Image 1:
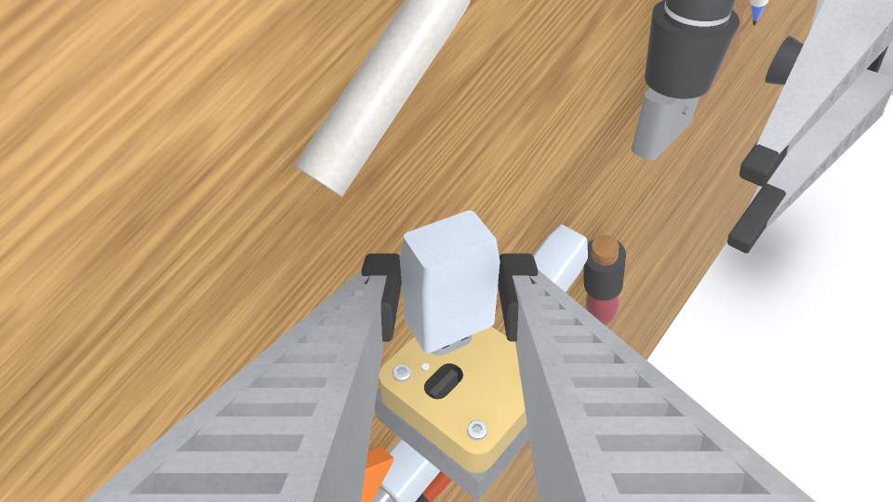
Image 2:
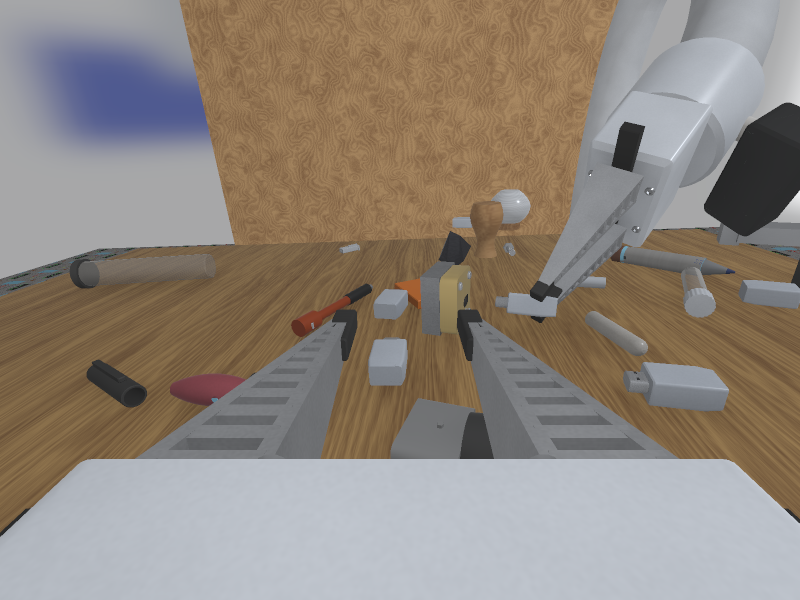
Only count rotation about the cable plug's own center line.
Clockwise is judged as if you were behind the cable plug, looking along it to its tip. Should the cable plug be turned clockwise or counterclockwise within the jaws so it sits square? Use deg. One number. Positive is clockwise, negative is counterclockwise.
28
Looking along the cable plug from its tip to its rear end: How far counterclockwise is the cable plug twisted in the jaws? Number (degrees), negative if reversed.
-28
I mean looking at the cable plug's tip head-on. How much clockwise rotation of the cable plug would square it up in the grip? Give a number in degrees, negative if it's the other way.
-28
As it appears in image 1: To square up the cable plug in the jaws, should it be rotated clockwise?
Yes
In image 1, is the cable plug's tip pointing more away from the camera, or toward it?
Away
